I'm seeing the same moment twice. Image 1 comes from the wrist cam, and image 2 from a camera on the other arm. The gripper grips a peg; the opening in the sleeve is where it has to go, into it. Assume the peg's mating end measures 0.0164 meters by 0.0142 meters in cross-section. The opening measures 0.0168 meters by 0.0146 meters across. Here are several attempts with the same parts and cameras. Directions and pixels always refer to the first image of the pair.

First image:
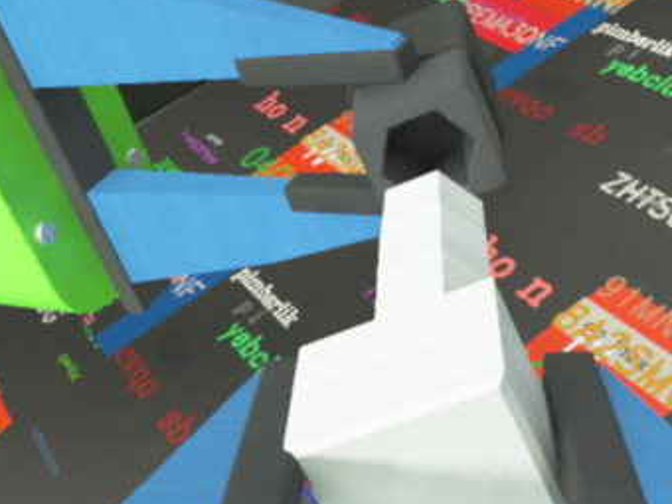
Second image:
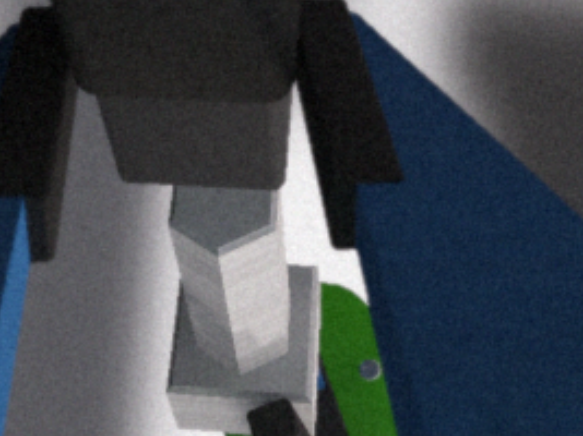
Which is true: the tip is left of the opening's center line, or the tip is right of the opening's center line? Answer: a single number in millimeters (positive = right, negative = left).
0.0

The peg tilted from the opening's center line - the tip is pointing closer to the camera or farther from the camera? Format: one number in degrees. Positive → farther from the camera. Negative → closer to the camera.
0

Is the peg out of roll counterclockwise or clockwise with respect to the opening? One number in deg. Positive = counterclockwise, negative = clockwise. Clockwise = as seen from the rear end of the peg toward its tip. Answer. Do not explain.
0

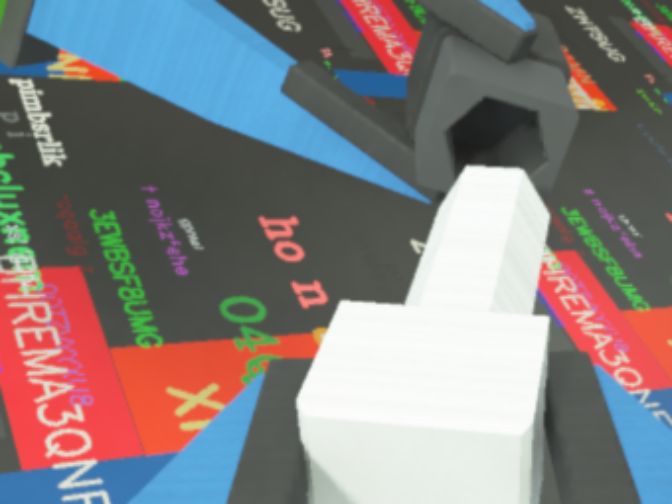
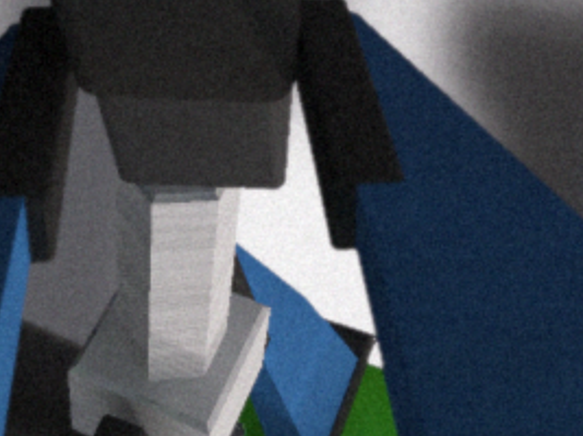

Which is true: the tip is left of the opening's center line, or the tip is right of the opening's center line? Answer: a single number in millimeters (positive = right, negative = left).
-1.8

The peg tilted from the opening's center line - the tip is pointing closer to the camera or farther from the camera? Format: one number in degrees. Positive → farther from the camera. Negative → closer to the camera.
-1

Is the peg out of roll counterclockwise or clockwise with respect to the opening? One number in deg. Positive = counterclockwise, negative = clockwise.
18
